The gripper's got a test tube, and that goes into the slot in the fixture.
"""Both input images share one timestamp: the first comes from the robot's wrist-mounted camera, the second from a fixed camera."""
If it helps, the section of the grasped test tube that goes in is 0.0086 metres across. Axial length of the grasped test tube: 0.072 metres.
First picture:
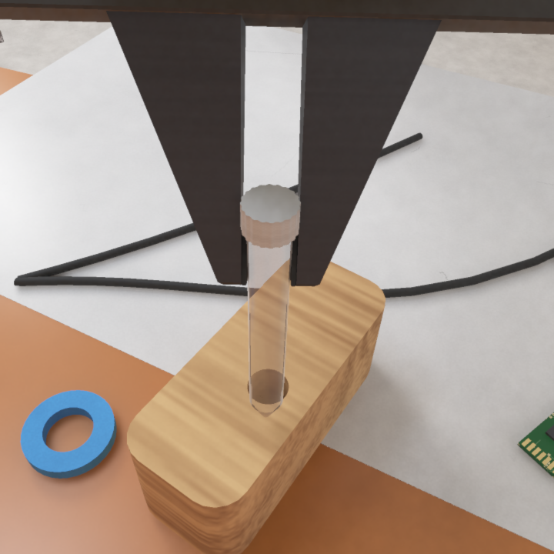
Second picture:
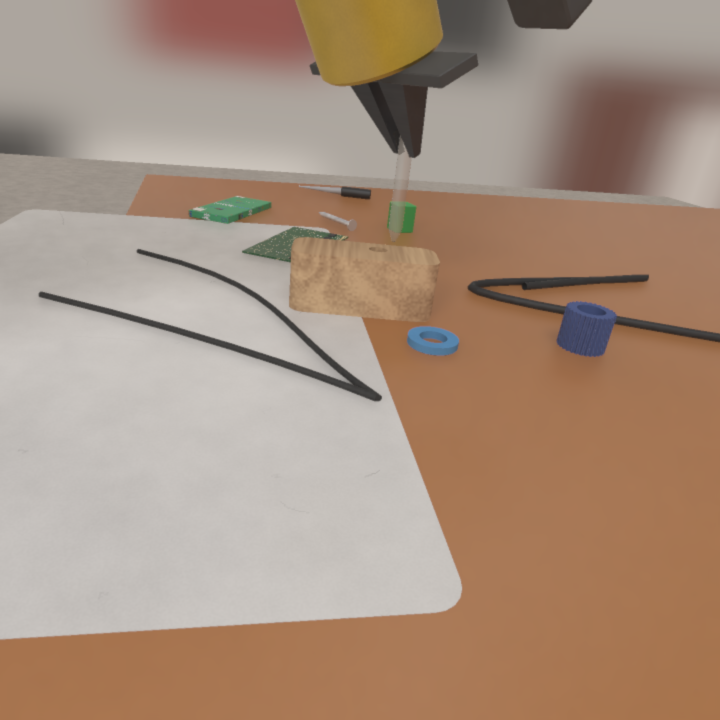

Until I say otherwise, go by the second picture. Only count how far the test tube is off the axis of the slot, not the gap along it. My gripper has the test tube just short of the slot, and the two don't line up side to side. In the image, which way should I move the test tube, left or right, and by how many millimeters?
Left, 9 mm
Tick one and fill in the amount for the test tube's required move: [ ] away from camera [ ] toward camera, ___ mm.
Toward camera, 7 mm
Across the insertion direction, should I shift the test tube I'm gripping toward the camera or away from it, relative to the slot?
I should shift it toward the camera.
